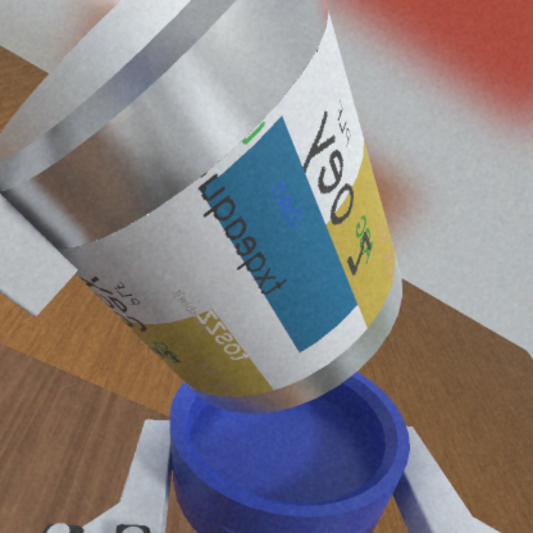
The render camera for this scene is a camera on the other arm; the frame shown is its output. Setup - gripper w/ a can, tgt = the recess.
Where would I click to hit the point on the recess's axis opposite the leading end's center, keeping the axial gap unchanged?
(301,323)
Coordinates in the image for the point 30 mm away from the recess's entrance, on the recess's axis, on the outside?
(304,304)
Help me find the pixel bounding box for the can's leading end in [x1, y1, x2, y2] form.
[194, 245, 390, 409]
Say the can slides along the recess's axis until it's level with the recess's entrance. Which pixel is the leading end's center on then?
(267,413)
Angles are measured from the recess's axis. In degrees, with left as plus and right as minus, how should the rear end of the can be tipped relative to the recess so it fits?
-27°
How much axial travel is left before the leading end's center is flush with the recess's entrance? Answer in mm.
25.8 mm
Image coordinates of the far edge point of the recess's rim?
(292,359)
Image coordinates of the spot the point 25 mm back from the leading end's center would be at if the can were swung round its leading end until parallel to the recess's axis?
(299,188)
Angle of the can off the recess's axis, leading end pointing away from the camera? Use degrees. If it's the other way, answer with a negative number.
20
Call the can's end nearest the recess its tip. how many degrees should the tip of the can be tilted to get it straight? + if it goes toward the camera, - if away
+20°
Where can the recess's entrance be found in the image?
(284,415)
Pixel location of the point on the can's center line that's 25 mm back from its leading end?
(221,225)
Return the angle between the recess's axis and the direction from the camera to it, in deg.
47
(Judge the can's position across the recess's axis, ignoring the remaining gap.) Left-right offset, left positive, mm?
4.0 mm
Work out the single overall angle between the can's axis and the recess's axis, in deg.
33
